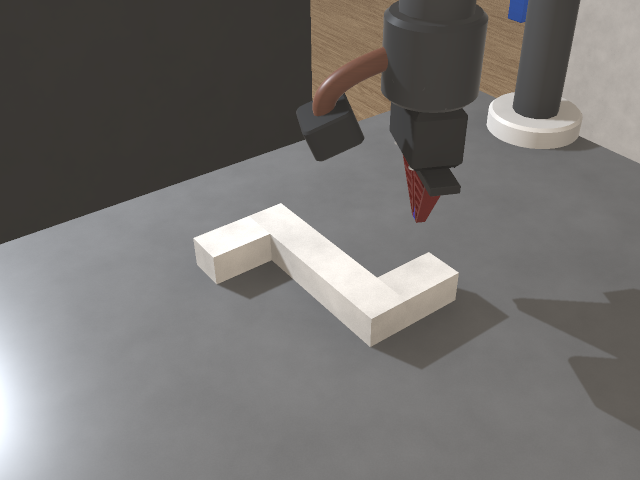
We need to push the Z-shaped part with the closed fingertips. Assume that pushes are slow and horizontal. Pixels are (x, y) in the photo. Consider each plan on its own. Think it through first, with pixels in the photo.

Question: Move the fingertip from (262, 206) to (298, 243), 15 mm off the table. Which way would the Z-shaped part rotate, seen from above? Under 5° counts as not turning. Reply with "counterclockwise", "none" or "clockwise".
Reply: Center of mass: (321, 268)
The line of the push goes through the center of mass.
That leaves almost no lever to turn it.
Answer: none

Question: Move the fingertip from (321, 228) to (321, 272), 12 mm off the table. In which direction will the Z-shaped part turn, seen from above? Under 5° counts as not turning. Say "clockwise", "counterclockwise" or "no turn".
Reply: Center of mass: (321, 268)
The line of the push goes through the center of mass.
The fingertip meets that side 54° from head-on, so it slides along it, and the force ends up right of the center of mass.
That turns it counterclockwise.
Answer: counterclockwise

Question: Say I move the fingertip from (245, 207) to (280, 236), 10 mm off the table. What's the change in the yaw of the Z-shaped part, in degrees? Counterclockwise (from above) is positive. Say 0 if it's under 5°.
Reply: Center of mass: (321, 268)
The line of the push goes through the center of mass.
That leaves almost no lever to turn it.
Answer: 0

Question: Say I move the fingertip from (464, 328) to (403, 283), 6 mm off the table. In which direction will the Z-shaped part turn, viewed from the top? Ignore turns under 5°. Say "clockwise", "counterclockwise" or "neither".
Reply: Center of mass: (321, 268)
Looking along the push, its line passes 41 mm right of the center of mass.
Pushing on the right turns it counterclockwise.
Answer: counterclockwise

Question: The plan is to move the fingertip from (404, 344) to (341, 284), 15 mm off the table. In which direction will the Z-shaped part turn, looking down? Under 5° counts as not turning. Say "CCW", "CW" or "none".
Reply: Center of mass: (321, 268)
The line of the push goes through the center of mass.
That leaves almost no lever to turn it.
Answer: none

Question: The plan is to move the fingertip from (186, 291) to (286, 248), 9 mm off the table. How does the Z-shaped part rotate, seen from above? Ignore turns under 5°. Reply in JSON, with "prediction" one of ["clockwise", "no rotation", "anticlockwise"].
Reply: Center of mass: (321, 268)
Looking along the push, its line passes 39 mm left of the center of mass.
Pushing on the left turns it clockwise.
Answer: {"prediction": "clockwise"}

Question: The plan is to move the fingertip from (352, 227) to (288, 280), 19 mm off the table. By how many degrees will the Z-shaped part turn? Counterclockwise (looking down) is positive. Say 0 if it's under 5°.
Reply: Center of mass: (321, 268)
Looking along the push, its line passes 5 mm right of the center of mass.
Pushing on the right turns it counterclockwise.
Answer: 16

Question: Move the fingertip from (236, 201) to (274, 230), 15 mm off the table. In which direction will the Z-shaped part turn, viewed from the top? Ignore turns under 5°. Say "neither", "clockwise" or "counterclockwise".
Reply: Center of mass: (321, 268)
The line of the push goes through the center of mass.
That leaves almost no lever to turn it.
Answer: neither
